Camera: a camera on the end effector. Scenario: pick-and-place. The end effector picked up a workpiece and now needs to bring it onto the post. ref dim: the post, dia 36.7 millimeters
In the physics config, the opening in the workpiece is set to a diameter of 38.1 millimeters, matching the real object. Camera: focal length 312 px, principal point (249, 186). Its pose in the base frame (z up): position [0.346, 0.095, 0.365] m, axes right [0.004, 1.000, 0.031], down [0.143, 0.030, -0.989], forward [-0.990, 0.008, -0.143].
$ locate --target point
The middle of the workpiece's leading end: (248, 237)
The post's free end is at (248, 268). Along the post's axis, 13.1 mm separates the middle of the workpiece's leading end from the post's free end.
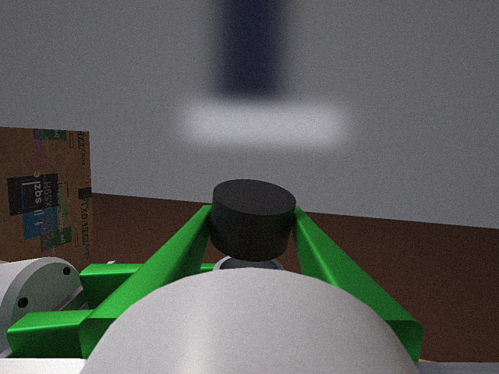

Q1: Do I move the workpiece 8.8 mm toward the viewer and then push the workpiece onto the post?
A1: Not yet. Swing the workpiece's back end 7° to the left and 7° away from the viewer, pivoting on its leading end. Then make that move, and slide it straight on.
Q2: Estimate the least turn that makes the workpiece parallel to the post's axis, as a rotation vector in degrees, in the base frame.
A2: [7, -7, -1]
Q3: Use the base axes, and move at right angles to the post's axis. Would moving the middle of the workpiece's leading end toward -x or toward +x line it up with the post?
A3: +x
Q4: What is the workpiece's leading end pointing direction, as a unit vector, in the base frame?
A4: [-0.25, -0.09, -0.96]
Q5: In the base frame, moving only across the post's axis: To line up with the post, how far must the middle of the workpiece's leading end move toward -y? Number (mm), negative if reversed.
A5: 0.0
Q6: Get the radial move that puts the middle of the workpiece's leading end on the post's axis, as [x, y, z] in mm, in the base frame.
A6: [8.7, 0.0, -1.1]
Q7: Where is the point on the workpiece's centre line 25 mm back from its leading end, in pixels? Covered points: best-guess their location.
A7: (254, 195)
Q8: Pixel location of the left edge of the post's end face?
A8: (214, 268)
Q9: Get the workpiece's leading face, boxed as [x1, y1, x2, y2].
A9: [209, 218, 287, 262]
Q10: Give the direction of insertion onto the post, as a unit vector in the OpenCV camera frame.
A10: [0.00, 0.96, 0.27]
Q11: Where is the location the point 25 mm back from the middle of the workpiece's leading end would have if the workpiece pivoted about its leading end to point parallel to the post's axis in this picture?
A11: (248, 192)
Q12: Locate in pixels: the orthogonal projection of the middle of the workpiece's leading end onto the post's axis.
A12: (248, 245)
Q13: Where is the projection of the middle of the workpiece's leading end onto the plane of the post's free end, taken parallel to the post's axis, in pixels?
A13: (248, 260)
